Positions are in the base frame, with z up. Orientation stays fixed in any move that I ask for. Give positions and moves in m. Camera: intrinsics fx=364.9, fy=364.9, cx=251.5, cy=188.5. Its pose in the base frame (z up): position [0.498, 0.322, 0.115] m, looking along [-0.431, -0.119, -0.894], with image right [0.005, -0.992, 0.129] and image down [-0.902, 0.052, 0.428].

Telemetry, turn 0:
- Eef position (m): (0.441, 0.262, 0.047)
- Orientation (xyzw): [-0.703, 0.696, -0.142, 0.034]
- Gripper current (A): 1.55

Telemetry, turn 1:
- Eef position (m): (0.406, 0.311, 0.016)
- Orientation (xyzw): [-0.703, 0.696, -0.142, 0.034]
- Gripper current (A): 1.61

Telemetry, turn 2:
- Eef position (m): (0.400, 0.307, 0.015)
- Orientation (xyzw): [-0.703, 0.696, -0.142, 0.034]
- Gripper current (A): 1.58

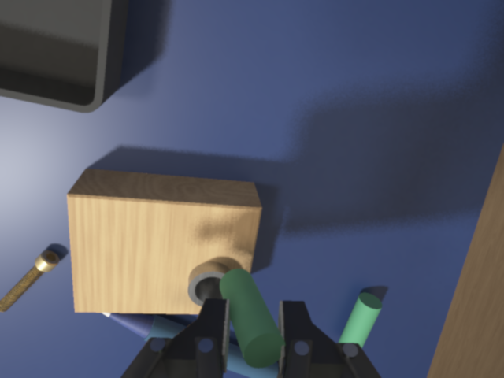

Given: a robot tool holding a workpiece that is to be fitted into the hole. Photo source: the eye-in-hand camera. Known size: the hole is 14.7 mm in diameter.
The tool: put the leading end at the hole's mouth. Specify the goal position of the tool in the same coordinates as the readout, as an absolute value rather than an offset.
(0.389, 0.317, 0.006)
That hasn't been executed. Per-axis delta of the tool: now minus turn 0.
(-0.041, 0.045, -0.032)
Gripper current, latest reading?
1.58 A
